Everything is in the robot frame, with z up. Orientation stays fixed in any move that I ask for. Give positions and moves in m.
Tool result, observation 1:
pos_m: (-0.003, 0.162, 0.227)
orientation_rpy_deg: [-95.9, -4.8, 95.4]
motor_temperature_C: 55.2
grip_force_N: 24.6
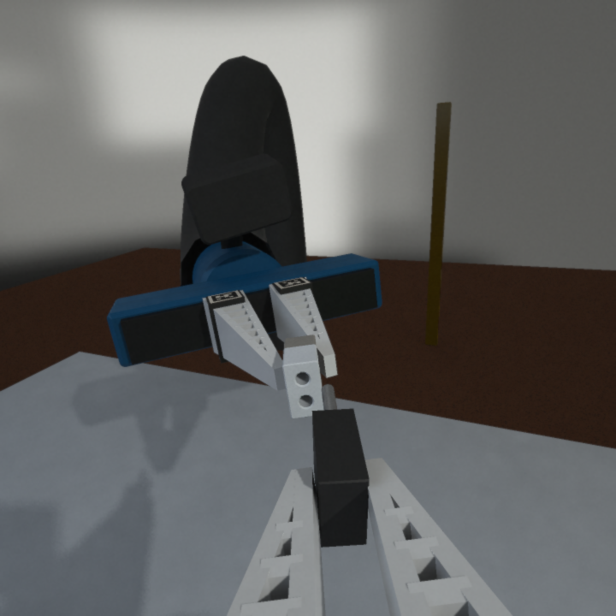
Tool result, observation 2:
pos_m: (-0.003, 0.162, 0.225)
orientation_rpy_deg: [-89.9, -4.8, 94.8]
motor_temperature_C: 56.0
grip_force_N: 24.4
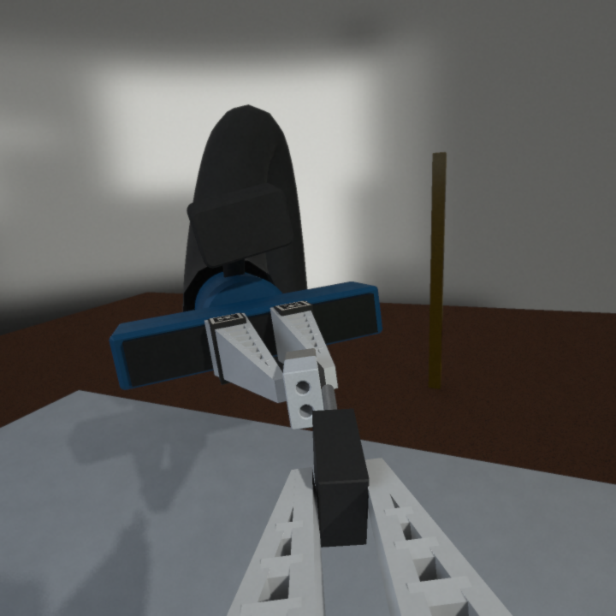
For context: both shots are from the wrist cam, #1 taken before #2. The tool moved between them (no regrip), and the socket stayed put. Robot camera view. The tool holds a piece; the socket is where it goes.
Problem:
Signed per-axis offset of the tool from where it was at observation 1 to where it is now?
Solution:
(0.000, 0.000, -0.002)

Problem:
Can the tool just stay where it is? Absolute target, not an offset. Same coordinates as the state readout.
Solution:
(-0.003, 0.162, 0.225)
